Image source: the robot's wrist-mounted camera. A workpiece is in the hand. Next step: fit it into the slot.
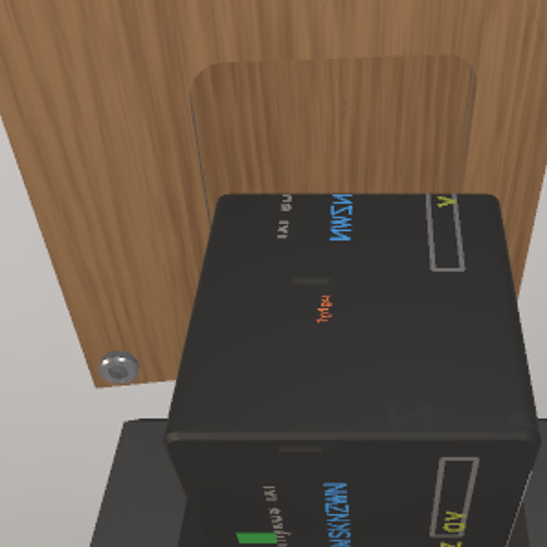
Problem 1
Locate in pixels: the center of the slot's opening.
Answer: [338, 190]
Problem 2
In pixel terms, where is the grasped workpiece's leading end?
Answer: [360, 291]
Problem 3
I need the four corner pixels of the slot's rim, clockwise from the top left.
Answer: [184, 64], [481, 52], [451, 283], [221, 303]
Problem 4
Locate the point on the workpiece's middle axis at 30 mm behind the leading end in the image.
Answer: [356, 479]
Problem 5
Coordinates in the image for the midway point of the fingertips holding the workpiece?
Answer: [357, 444]
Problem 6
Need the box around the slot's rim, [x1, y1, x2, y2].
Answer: [184, 52, 481, 303]
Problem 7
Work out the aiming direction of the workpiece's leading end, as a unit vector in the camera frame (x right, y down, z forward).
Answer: [0.00, -0.77, 0.64]
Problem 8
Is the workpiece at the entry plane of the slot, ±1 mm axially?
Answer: no
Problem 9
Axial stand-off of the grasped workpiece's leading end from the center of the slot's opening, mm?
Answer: 22 mm
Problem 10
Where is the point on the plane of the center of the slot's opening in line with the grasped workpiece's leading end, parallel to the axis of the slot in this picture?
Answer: [339, 210]
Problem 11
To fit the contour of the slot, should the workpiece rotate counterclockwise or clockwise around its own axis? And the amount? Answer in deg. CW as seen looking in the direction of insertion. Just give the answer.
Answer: clockwise, 2 deg
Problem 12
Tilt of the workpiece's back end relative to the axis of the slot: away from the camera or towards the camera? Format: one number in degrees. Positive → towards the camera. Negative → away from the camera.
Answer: -5
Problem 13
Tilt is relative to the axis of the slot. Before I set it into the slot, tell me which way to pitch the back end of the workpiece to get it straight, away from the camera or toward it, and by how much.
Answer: Toward the camera by 5°
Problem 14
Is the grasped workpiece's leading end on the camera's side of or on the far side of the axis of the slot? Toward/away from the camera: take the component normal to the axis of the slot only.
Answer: far side
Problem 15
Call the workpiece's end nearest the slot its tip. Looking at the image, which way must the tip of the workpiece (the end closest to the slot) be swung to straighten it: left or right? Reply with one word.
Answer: left
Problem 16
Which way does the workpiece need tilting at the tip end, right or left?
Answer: Left
